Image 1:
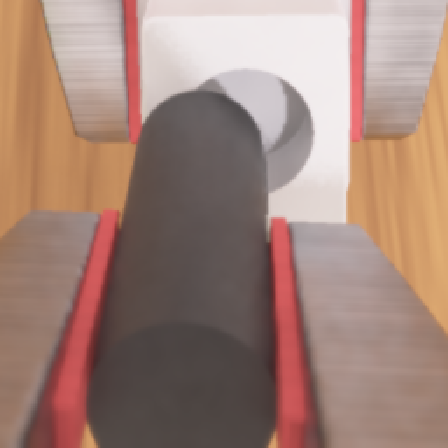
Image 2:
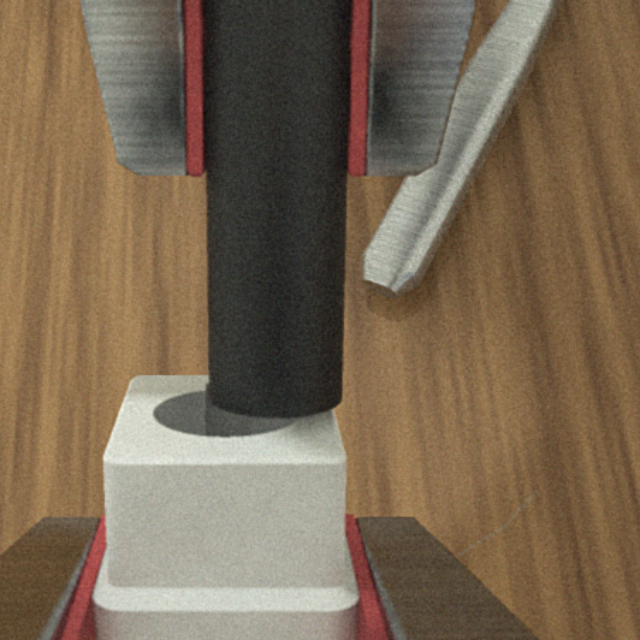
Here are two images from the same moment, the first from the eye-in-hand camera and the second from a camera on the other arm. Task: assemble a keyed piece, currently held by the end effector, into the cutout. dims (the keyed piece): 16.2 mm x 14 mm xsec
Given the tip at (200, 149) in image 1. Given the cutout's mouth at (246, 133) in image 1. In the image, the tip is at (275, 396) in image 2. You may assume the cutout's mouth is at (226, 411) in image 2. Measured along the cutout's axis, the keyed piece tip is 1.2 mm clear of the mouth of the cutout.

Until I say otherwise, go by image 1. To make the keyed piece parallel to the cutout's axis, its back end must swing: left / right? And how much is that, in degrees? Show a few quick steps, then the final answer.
Tip at (200, 149)
50 mm back along its center line: (182, 403)
If it were straight, that would be at (182, 403)
The difference has a component of 0.0 px left
At about 13.79 px/mm, that's 0.0 / 13.79 = 0.0 mm
Its back end leans asin(0.0 / 50) = 0° that way
Answer: 0°
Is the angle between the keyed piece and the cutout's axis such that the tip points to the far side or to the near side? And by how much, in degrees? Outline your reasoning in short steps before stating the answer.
Tip at (200, 149)
50 mm back along its center line: (182, 403)
If it were straight, that would be at (182, 403)
The difference has a component of 0.0 px to the near side
At about 12.13 px/mm, that's 0.0 / 12.13 = 0.0 mm
Its back end leans asin(0.0 / 50) = 0° that way
Answer: 0°
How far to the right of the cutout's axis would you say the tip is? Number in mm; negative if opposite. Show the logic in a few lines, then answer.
Tip at (200, 149), cutout at (246, 133)
Gap along the axis ≈ 1.2 mm
Pushed straight in, it lands at (200, 145)
Its miss has a component of 45.3 px left
Scale that way ≈ 8.99 px/mm
Offset = 45.3 / 8.99 = 5.0 mm
Answer: -5.0
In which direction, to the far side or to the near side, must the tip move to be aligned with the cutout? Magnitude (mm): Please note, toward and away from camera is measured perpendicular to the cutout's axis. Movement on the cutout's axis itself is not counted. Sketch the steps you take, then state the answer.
Image 1: tip at (200, 149), cutout at (246, 133)
Image 2: tip at (275, 396), cutout at (226, 411)
Let g be the gap along the axis, d the offset away from image 1's camera, and s the offset to the right in image 1
s ≈ -5.0 mm
In image 1 it looks 1.6 mm out along the axis: 0.35 g + 0.93 d + 0.05 s = 1.6
In image 2 it looks 1.6 mm out along the axis: 0.95 g + 0.32 d + 0.02 s = 1.6
Solving: g = 1.3 mm, d = 1.5 mm
Answer: Near side, 1.5 mm
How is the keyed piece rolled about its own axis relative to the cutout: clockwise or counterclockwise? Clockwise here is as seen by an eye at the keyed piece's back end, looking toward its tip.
Clockwise
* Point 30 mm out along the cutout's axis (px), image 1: (249, 254)
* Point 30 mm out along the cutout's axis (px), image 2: (224, 115)
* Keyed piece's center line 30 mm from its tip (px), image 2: (276, 101)
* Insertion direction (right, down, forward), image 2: [0.01, 0.97, 0.26]
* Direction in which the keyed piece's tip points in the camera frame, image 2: [0.01, 0.97, 0.26]
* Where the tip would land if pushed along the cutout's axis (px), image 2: (275, 407)
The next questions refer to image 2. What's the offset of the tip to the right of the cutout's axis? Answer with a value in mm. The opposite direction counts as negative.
5.1
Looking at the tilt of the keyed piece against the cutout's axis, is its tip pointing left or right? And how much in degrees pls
0°
